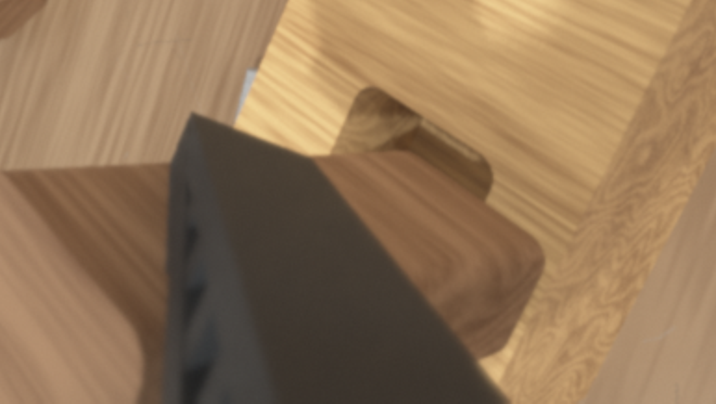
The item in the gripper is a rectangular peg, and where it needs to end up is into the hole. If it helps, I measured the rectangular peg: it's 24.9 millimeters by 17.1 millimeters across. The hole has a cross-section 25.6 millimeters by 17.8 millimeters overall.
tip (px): (443, 246)
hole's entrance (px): (404, 171)
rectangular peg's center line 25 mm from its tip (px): (339, 268)
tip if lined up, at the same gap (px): (374, 173)
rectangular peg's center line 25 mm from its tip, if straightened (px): (339, 267)
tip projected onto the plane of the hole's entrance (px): (472, 241)
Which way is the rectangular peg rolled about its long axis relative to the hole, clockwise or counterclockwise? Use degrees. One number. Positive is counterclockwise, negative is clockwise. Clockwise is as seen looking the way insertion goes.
0.0
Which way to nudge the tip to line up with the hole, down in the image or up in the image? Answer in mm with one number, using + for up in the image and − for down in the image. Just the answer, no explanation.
+10.9
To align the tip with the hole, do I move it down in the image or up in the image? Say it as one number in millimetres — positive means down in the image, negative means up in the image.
-10.9
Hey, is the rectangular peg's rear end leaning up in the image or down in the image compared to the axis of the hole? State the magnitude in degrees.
down, 0.2°
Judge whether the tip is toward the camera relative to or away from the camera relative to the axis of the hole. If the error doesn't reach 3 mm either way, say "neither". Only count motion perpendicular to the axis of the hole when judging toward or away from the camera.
toward
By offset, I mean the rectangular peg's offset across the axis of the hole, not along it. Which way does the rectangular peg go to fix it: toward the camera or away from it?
Away from the camera, 8.6 mm.
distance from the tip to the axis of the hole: 13.8 mm
